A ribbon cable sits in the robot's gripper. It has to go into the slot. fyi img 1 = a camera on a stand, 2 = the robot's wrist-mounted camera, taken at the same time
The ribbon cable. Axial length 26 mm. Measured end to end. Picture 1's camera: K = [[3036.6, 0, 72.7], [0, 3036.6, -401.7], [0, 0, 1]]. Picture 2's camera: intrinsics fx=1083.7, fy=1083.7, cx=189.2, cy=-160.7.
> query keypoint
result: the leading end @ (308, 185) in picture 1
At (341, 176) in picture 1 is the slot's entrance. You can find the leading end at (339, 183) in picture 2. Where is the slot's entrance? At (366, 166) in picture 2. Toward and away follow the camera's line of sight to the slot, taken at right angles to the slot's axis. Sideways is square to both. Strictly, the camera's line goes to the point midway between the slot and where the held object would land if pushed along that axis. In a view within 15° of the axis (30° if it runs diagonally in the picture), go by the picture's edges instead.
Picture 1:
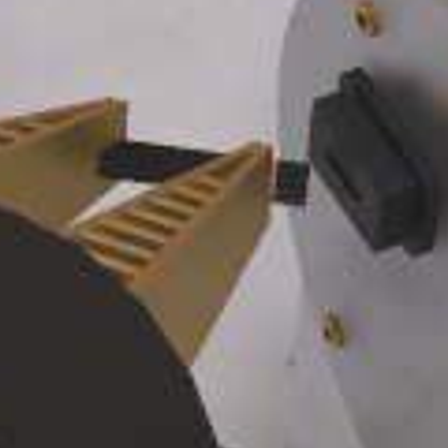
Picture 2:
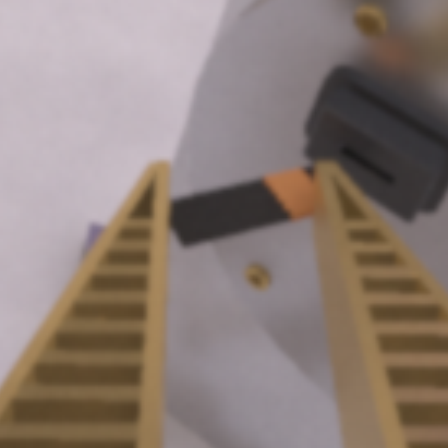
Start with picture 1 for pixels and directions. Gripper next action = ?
Tilt the ribbon cable's rear end 27° toward the bottom of the picture and 20° to the near side, pivoting on its leading end. Roll it 12° clockwise, as seen from its rear end. Shift the ribbon cable 2.5 mm to the near side. Then slide it straight in.
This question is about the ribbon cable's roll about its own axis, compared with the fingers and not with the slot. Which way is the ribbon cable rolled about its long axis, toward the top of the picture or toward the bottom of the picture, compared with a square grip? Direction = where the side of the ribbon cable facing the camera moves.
down
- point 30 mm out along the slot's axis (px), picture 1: (117, 255)
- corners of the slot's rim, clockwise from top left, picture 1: (326, 149), (358, 195), (357, 204), (325, 158)
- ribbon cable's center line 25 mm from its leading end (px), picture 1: (104, 157)
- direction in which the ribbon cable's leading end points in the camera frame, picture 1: [0.99, 0.12, -0.09]
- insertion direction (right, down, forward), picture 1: [0.91, -0.24, 0.34]
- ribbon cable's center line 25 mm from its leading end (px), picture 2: (173, 224)
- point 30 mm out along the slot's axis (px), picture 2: (262, 328)
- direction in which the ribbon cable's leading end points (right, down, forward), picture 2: [0.88, -0.05, 0.48]
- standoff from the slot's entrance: 3.5 mm
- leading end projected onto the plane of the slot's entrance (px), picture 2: (350, 167)
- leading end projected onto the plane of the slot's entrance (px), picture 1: (333, 176)
